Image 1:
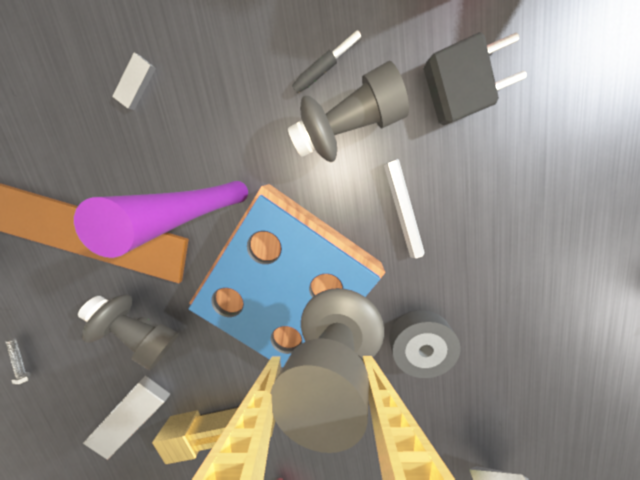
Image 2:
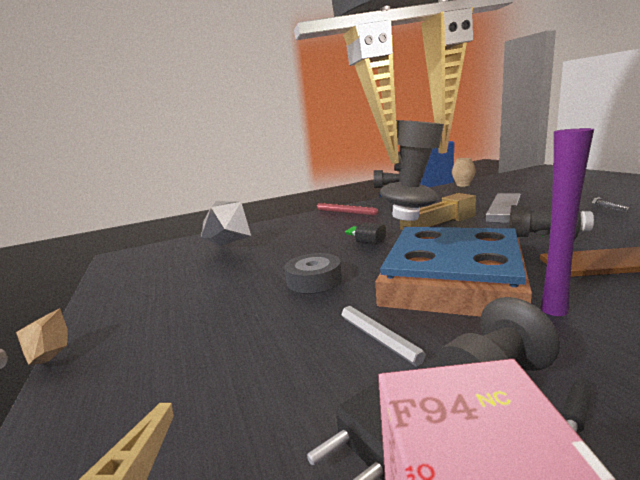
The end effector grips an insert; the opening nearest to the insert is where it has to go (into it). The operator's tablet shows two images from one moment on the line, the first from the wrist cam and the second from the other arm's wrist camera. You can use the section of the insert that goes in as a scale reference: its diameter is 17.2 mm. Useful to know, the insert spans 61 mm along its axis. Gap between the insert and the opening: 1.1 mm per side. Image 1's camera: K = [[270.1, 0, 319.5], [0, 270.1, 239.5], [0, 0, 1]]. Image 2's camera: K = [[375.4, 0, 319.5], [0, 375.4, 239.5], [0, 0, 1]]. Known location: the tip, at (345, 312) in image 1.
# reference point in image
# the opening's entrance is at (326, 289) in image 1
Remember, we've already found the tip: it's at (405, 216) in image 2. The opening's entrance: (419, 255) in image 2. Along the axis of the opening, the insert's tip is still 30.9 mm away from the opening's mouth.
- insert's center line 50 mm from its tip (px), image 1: (324, 383)
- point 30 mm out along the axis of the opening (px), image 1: (323, 315)
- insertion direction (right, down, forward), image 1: [0.06, -0.27, 0.96]
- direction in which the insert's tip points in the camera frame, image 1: [0.23, -0.21, 0.95]
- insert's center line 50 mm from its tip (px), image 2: (416, 139)
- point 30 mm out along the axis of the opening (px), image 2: (418, 214)
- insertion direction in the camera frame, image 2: [0.11, 0.94, 0.32]
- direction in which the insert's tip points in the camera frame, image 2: [-0.07, 0.94, 0.34]
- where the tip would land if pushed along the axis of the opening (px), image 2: (406, 259)
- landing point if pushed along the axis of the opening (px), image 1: (344, 285)
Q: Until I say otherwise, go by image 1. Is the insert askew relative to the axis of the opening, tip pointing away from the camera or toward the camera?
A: away
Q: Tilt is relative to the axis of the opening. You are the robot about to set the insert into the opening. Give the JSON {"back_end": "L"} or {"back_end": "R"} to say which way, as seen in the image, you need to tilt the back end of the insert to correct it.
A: {"back_end": "R"}
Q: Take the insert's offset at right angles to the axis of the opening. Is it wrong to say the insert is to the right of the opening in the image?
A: No
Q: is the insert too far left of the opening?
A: no
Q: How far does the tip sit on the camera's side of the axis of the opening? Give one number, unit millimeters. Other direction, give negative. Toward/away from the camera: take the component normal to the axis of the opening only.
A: 2.8
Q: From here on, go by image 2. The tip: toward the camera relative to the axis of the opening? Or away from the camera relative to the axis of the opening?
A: toward
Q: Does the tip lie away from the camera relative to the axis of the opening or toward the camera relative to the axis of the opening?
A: toward
